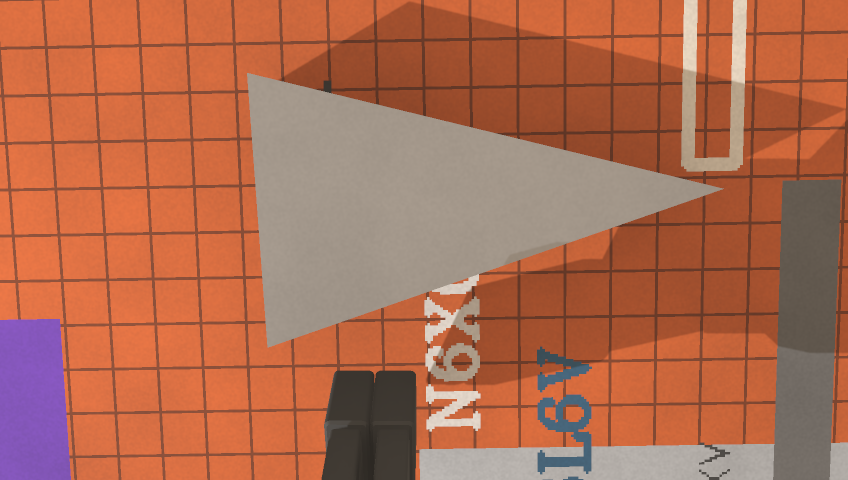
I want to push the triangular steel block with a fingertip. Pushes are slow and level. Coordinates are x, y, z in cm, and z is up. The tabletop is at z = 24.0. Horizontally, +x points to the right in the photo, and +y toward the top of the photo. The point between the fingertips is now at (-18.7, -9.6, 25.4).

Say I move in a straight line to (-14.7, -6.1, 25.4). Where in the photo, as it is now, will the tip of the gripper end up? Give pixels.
(578, 226)

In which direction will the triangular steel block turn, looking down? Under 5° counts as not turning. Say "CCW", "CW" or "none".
CCW
